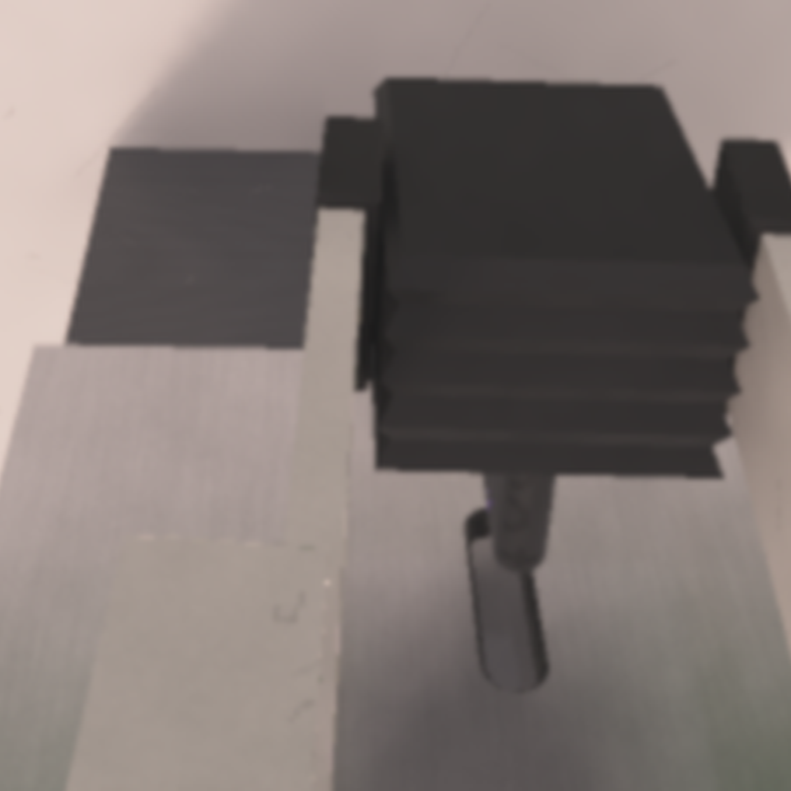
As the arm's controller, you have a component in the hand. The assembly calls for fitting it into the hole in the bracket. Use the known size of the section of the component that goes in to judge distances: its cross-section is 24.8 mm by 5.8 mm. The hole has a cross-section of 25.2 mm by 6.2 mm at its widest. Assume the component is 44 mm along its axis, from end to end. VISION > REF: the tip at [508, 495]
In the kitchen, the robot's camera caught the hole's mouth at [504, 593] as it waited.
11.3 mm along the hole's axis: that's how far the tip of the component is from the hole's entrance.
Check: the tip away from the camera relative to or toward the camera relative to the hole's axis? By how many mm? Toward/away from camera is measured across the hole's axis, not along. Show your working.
Tip at [508, 495], hole at [504, 593]
Gap along the axis ≈ 11.3 mm
Pushed straight in, it lands at [500, 565]
Its miss has a component of 26.3 px away from the camera
Scale that way ≈ 6.67 px/mm
Offset = 26.3 / 6.67 = 3.9 mm
So: 3.9 mm away

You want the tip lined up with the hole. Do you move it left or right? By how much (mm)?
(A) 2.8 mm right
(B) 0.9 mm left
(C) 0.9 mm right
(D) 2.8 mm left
C

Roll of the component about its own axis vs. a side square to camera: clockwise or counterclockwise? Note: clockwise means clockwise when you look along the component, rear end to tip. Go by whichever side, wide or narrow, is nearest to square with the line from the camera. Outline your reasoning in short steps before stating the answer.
Across its tip, its midline runs from [484, 494] to [532, 495]
Square to the camera, that would run from [484, 491] to [532, 499]
So it's rolled about 11° counterclockwise
So: counterclockwise

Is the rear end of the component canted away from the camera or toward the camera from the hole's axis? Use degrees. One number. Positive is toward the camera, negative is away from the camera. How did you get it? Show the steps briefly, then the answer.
Tip at [508, 495]
30 mm back along its center line: [533, 277]
If it were straight, that would be at [533, 285]
The difference has a component of 7.7 px away from the camera
At about 5.68 px/mm, that's 7.7 / 5.68 = 1.4 mm
Its rear end leans asin(1.4 / 30) = 3° that way, so its tip points toward the camera
So: -3

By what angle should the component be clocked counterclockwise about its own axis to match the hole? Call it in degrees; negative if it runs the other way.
0

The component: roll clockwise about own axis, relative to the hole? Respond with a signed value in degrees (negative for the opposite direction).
0

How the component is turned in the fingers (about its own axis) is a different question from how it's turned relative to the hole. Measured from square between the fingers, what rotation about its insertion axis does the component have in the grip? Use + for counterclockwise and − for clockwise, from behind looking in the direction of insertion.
3°

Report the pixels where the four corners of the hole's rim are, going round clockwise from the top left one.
[467, 511], [517, 512], [545, 685], [489, 684]

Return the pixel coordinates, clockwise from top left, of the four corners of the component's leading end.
[474, 426], [519, 428], [546, 572], [495, 571]

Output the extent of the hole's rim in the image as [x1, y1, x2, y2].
[467, 511, 545, 685]

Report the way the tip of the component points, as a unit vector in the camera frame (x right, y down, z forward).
[-0.04, 0.91, 0.41]

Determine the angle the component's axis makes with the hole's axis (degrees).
3
